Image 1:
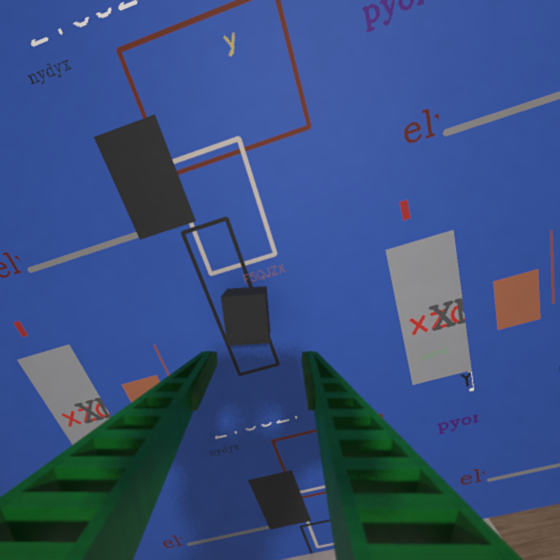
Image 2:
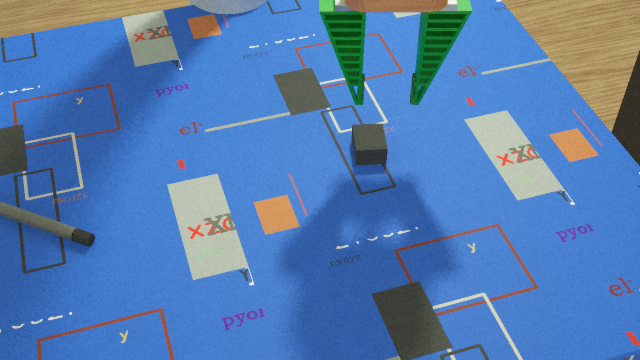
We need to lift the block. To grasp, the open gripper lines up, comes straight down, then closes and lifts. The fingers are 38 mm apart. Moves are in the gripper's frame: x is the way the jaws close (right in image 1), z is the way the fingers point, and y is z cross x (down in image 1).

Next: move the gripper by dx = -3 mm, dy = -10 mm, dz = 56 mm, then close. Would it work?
No.
